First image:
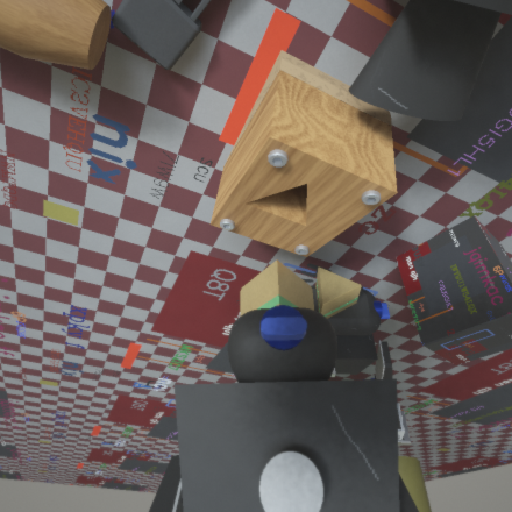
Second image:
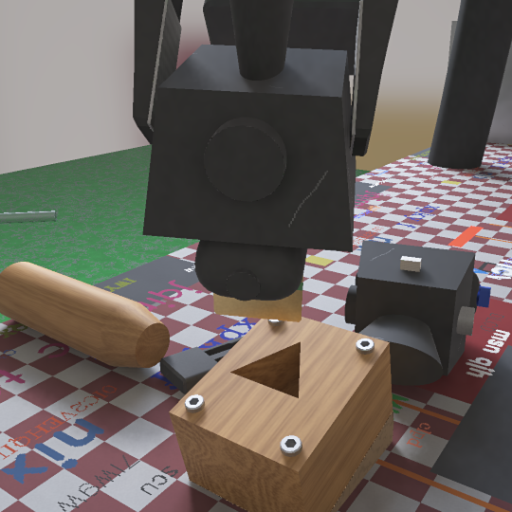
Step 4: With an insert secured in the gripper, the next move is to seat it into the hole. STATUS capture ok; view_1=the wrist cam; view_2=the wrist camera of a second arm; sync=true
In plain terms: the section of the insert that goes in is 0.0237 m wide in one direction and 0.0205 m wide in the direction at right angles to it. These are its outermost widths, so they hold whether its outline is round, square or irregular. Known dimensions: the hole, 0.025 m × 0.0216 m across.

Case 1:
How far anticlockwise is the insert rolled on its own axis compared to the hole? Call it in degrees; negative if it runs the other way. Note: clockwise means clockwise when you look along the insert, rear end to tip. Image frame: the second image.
26
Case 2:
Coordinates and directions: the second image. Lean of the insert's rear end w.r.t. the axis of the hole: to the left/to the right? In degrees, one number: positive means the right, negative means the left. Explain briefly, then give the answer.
Tip at (261, 303)
50 mm back along its center line: (262, 134)
If it were straight, that would be at (231, 134)
The difference has a component of 30.3 px to the right
At about 4.21 px/mm, that's 30.3 / 4.21 = 7.2 mm
Its rear end leans asin(7.2 / 50) = 8° that way, so its tip points to the left
Answer: 8
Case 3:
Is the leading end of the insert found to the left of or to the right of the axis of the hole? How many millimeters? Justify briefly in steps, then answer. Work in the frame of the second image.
Tip at (261, 303), hole at (276, 369)
Gap along the axis ≈ 26.6 mm
Pushed straight in, it lands at (273, 375)
Its miss has a component of 3.4 px to the left
Scale that way ≈ 3.31 px/mm
Offset = 3.4 / 3.31 = 1.0 mm
Answer: left, 1.0 mm
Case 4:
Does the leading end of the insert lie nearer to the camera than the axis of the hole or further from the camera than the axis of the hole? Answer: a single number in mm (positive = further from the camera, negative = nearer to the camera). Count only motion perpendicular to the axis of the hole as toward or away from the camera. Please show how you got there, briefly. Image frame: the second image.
The second image: tip at (261, 303), hole at (276, 369)
The first image: tip at (276, 278), hole at (285, 205)
Let g be the gap along the axis, d the offset away from the second image's camera, and s the offset to the right in the second image
s ≈ -1.0 mm
In the second image it looks 18.4 mm out along the axis: 0.75 g + 0.67 d = 18.4
In the first image it looks 23.0 mm out along the axis: 0.81 g - 0.56 d - 0.16 s = 23.0
Solving: g = 26.6 mm, d = -2.3 mm
Answer: -2.3
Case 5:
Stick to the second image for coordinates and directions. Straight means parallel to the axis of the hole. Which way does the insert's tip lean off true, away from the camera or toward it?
Away
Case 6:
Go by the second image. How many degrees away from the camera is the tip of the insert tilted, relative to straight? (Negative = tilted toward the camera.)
2°
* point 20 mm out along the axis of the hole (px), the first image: (280, 256)
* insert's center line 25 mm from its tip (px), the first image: (280, 361)
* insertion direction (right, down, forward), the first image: [0.13, -0.85, 0.51]
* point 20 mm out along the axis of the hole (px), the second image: (267, 317)
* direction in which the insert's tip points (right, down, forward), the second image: [-0.01, 0.86, 0.51]
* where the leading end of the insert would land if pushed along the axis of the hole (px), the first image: (284, 209)
